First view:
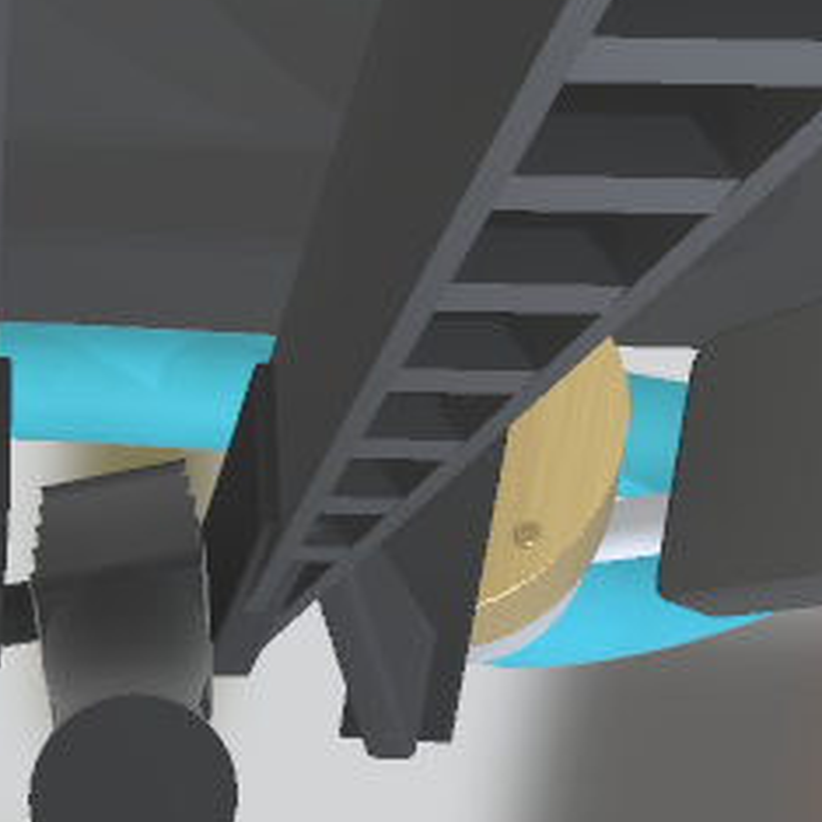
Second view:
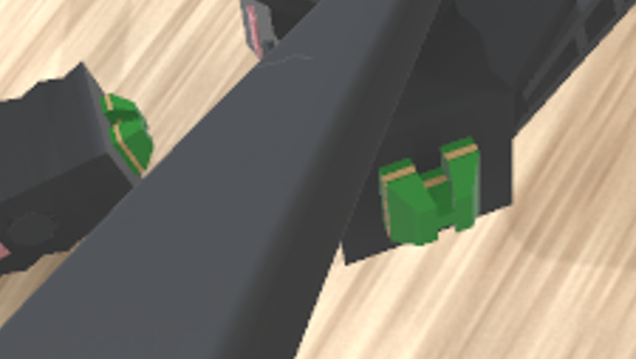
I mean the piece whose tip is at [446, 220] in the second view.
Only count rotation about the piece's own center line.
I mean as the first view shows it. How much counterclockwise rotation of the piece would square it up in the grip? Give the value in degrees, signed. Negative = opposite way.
-13
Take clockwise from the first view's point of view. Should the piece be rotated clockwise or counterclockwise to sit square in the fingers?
Clockwise
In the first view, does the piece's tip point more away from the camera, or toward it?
Away
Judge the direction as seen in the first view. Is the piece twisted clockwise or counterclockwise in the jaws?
Counterclockwise
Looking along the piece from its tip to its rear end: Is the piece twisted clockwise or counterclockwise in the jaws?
Clockwise
